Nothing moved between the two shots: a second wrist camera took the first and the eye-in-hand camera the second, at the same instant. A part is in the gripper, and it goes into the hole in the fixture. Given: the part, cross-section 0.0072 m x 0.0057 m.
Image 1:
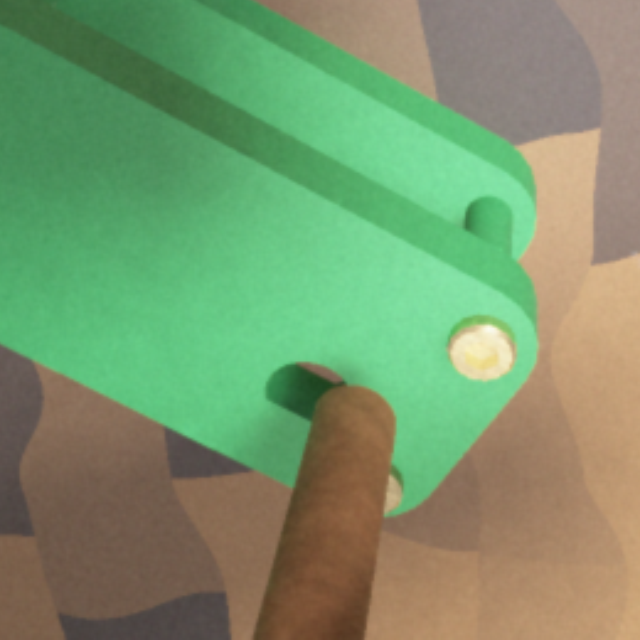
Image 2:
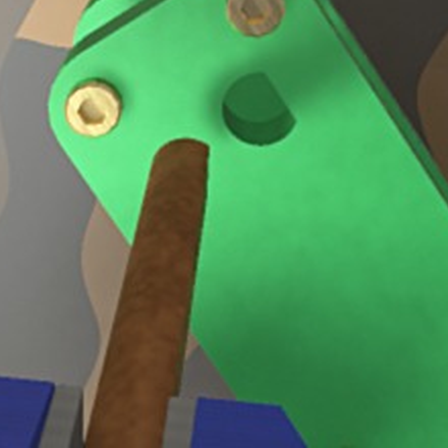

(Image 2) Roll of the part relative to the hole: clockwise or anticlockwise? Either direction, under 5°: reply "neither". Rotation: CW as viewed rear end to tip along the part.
clockwise
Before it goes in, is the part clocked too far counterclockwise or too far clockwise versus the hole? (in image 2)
clockwise
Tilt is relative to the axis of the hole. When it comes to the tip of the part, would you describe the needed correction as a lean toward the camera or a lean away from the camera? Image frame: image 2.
Away
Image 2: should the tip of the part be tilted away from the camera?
yes
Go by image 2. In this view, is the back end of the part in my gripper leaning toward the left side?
Yes
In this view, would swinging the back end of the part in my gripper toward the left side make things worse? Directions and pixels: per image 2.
Yes
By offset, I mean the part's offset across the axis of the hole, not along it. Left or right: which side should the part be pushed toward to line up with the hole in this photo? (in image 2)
right
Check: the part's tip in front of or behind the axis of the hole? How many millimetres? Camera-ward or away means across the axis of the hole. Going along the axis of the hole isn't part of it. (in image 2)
2 mm behind
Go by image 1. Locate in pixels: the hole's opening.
[308, 396]
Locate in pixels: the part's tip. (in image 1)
[354, 422]
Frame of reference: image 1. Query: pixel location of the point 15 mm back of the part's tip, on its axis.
[328, 541]
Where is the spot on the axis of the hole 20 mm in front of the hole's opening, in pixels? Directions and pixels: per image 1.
[265, 574]
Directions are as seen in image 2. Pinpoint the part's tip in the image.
[187, 169]
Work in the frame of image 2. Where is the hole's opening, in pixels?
[260, 109]
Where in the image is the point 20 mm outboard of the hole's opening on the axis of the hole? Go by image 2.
[272, 199]
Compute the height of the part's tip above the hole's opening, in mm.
9
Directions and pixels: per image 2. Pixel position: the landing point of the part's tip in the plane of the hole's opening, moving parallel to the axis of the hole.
[189, 131]
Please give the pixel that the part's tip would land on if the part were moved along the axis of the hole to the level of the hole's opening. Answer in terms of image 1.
[366, 352]
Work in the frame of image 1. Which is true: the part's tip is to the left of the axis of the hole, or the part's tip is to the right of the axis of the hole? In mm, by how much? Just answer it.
4 mm right
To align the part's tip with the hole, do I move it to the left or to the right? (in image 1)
left
